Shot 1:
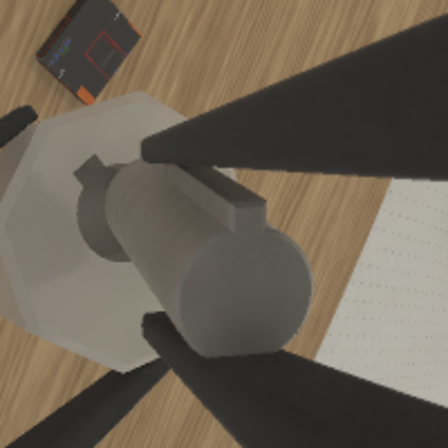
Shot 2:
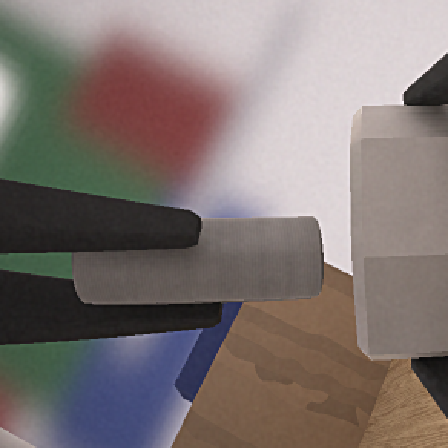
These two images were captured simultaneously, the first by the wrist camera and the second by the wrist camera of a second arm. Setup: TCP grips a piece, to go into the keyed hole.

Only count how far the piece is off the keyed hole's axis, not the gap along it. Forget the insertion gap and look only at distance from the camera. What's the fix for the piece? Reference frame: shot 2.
Move it toward the camera.

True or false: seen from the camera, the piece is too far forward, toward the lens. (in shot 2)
False

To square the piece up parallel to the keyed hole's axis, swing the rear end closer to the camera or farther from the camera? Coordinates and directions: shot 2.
farther

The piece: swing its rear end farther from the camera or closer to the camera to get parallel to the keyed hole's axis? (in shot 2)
farther

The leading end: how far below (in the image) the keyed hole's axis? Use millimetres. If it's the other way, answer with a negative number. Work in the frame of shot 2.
-0.3

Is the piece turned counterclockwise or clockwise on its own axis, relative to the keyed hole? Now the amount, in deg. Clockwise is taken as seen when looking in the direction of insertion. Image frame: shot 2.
37 degrees clockwise
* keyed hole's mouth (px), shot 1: (123, 212)
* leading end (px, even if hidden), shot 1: (152, 203)
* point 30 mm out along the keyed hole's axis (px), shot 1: (202, 217)
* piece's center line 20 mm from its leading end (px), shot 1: (182, 233)
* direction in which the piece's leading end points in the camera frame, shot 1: [-0.27, -0.16, 0.95]
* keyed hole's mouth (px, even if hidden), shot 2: (357, 256)
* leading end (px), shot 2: (316, 256)
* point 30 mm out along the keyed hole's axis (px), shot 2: (212, 259)
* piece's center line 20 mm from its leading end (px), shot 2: (218, 259)
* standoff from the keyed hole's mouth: 8.4 mm
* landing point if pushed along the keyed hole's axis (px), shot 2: (357, 255)
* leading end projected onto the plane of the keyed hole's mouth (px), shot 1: (133, 203)
